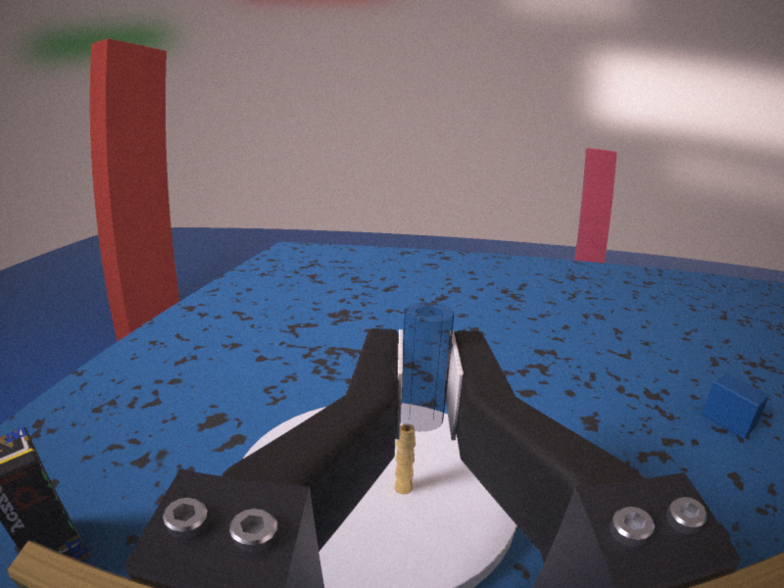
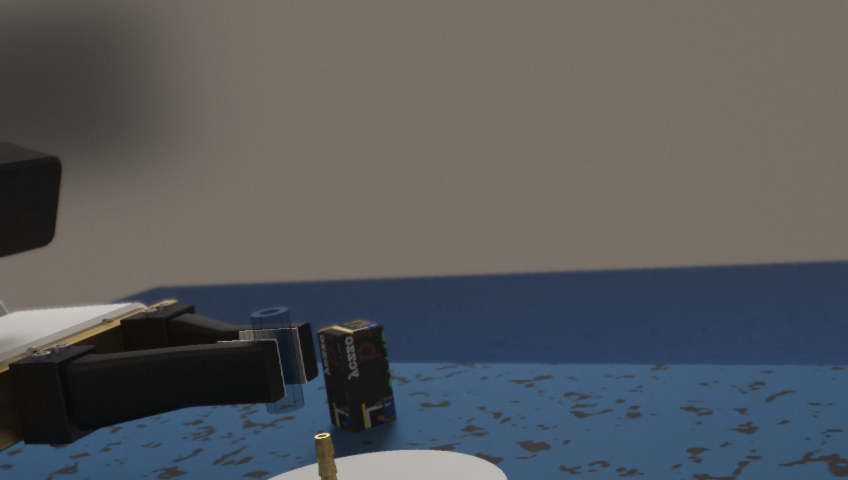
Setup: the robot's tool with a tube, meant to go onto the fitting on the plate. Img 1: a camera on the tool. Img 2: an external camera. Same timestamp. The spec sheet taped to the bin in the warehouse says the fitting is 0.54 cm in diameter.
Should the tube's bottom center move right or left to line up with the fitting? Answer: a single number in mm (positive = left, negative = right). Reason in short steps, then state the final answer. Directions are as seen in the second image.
Bottom at (286, 408), fitting at (322, 435)
Gap along the axis ≈ 9.1 mm
Pushed straight on, it lands at (291, 439)
Its miss has a component of 31.1 px left
Scale that way ≈ 3.6 px/mm
Offset = 31.1 / 3.6 = 8.6 mm
So: -8.6
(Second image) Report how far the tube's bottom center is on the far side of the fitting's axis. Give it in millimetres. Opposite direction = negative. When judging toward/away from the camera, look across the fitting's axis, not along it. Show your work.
The second image: bottom at (286, 408), fitting at (322, 435)
The first image: bottom at (421, 419), fitting at (406, 428)
Let g be the gap along the axis, d the offset away from the second image's camera, and s the offset to the right in the second image
s ≈ -8.6 mm
In the second image it looks 9.2 mm out along the axis: 0.96 g + 0.28 d = 9.2
In the first image it looks 3.4 mm across the axis (right is positive): -0.83 d - 0.55 s = 3.4
Solving: g = 9.1 mm, d = 1.6 mm
So: 1.6
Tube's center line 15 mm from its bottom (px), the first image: (425, 364)
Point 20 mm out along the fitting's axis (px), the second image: (311, 366)
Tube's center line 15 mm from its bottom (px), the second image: (277, 356)
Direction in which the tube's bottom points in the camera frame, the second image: [0.15, 0.98, 0.15]
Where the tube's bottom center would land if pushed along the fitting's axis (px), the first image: (419, 448)
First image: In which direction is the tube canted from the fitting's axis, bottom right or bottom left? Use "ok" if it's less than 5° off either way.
ok
